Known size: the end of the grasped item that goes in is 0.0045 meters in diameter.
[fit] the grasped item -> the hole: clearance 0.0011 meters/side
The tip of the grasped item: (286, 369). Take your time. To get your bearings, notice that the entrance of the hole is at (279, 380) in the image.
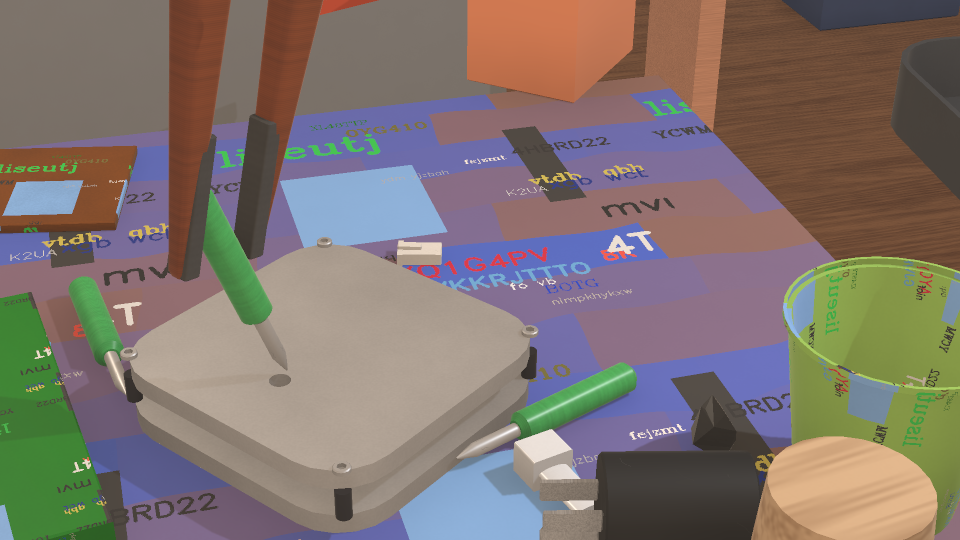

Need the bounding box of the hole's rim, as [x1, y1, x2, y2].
[268, 373, 290, 386]
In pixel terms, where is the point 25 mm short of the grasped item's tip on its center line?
(256, 312)
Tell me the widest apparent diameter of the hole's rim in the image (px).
22
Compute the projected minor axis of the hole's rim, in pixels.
13
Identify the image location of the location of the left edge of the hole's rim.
(268, 381)
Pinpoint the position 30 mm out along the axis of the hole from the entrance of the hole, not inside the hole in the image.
(273, 296)
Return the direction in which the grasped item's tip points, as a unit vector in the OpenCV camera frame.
[0.27, 0.71, 0.65]
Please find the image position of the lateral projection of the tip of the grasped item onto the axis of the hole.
(279, 375)
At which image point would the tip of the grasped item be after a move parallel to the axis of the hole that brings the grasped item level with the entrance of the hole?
(287, 374)
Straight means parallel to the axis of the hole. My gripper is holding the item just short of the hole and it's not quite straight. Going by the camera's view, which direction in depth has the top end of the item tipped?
Toward the camera
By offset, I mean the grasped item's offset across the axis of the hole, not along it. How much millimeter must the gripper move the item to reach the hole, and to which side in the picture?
2.3 mm to the left
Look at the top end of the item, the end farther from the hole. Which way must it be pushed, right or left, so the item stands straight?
Right
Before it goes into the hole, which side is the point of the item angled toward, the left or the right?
It's angled toward the right.
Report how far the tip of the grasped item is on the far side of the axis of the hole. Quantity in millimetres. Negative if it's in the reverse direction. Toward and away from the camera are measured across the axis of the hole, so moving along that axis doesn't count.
2.7
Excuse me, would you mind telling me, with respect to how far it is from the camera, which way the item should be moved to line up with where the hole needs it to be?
Nearer the camera
